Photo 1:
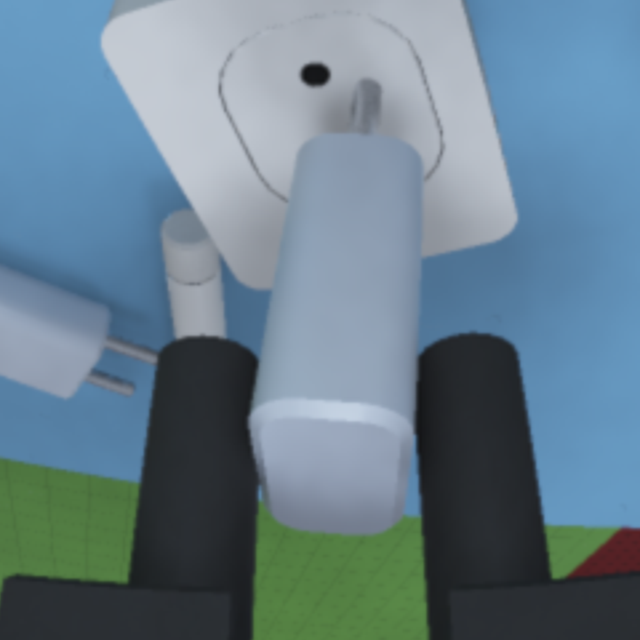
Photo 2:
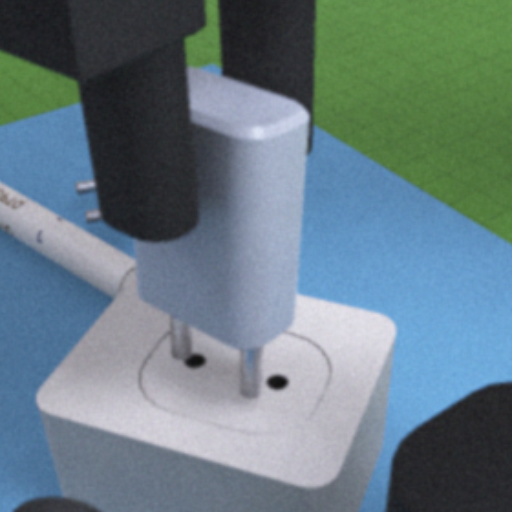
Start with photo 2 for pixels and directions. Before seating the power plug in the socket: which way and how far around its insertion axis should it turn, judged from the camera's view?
counterclockwise 17°
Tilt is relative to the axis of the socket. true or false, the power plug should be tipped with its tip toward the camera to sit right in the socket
false
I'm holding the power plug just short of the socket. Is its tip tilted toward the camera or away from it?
Toward the camera.
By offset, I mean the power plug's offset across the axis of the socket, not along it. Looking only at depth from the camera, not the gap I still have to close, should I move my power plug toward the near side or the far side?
Toward the far side.
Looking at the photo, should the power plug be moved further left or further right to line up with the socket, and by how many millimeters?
Further right, 4 mm
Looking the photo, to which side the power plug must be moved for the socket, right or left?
Right
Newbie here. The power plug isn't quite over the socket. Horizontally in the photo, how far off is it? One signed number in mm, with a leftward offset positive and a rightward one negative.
+4 mm
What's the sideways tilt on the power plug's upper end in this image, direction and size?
Right, 3°
